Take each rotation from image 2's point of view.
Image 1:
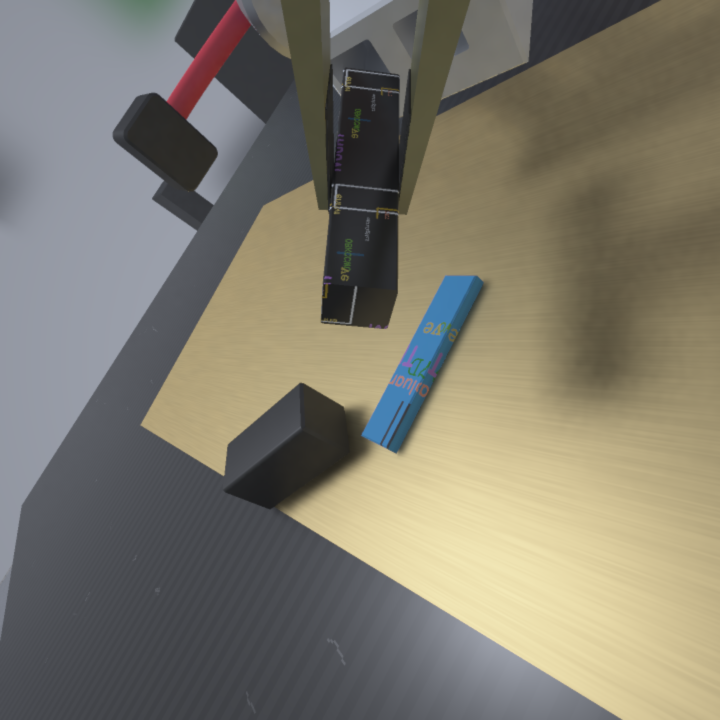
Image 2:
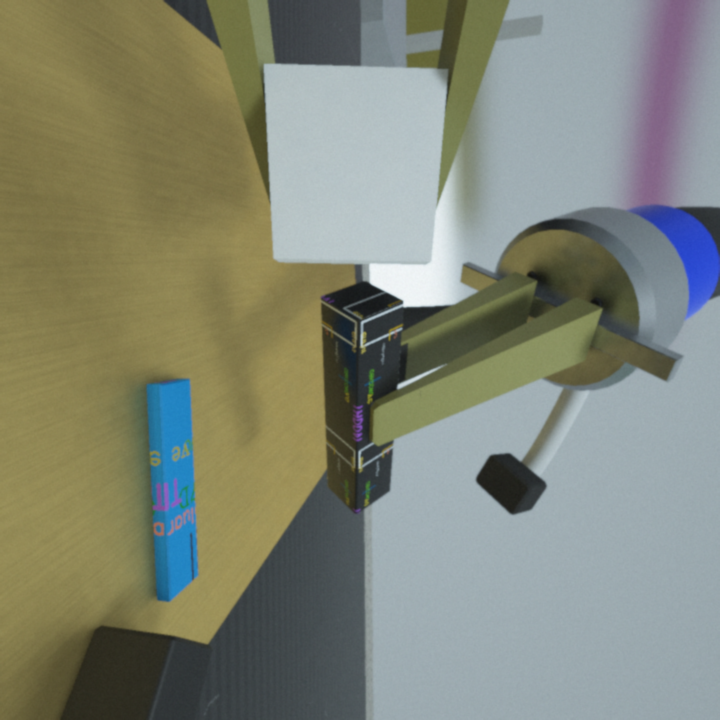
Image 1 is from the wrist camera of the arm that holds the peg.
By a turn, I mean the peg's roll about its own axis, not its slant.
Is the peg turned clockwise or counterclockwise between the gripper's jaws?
Counterclockwise
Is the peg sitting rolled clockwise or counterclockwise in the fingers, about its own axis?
Counterclockwise
